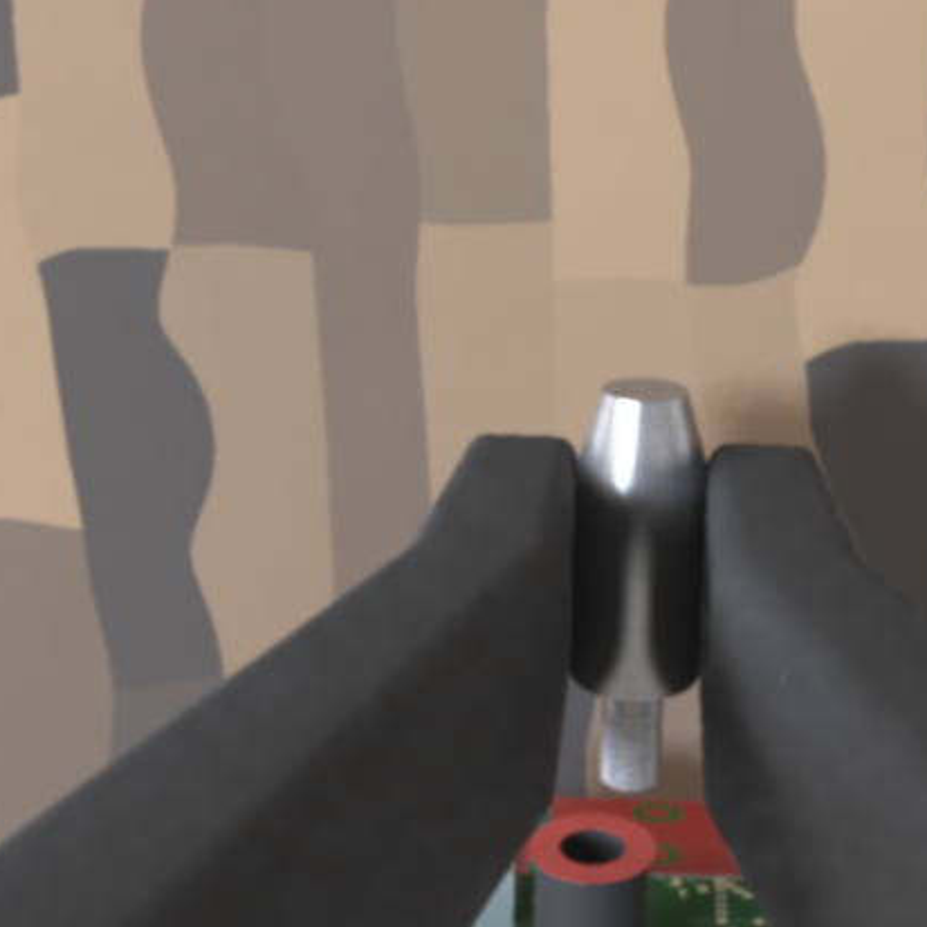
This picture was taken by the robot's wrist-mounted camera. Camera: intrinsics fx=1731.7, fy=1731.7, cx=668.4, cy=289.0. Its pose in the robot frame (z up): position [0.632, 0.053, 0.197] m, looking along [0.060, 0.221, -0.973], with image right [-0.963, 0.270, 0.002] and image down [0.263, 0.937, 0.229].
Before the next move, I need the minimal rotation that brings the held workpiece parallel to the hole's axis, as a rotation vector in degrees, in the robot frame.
[0, 0, 0]
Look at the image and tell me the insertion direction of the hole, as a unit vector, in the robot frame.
[0.31, 0.95, 0.00]
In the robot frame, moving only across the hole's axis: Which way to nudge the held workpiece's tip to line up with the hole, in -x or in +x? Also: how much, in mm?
+x, 3.0 mm
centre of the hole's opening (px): (592, 847)
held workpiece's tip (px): (629, 782)
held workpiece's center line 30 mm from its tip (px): (642, 470)
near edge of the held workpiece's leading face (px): (629, 793)
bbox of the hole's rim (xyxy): [559, 829, 625, 866]
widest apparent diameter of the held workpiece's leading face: 42 px
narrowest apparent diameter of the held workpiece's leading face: 21 px
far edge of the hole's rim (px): (593, 829)
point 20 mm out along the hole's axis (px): (599, 646)
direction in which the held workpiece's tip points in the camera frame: [-0.04, 0.97, 0.23]
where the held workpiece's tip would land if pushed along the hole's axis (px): (627, 847)
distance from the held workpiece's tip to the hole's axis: 3.2 mm
